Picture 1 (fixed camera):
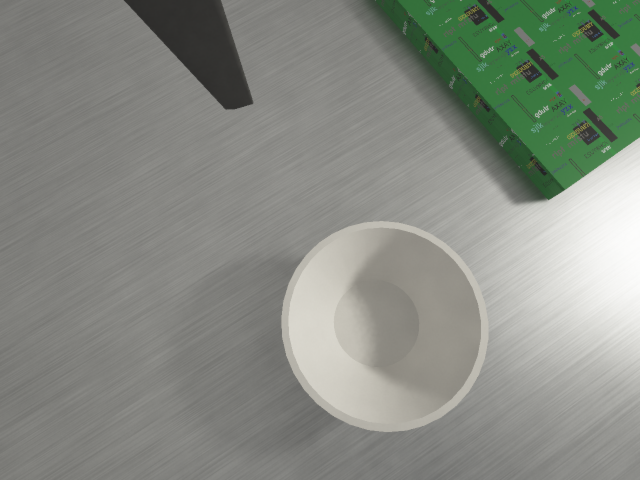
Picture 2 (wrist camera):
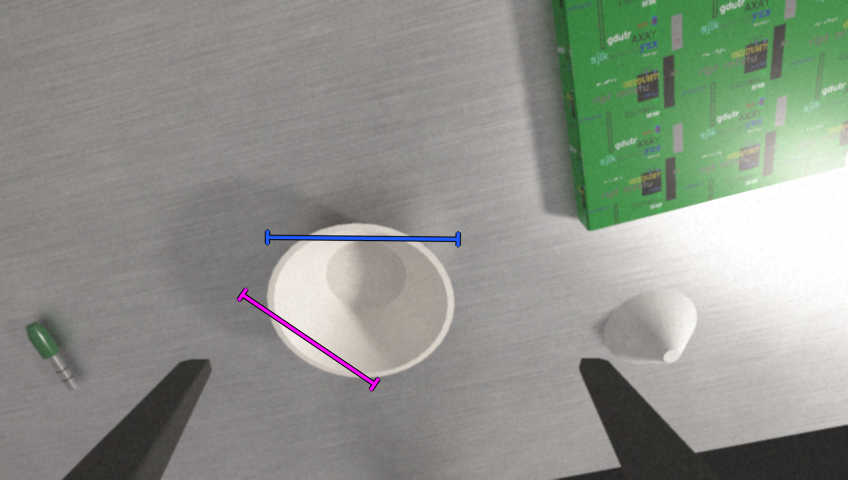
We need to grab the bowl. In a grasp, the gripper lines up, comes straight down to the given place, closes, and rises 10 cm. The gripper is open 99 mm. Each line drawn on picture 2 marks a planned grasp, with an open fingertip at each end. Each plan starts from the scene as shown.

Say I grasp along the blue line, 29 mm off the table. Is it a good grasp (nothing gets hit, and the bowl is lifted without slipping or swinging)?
No

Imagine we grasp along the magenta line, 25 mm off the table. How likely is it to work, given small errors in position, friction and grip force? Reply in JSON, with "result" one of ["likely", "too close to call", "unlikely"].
{"result": "unlikely"}

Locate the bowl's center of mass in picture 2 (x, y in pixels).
(364, 287)
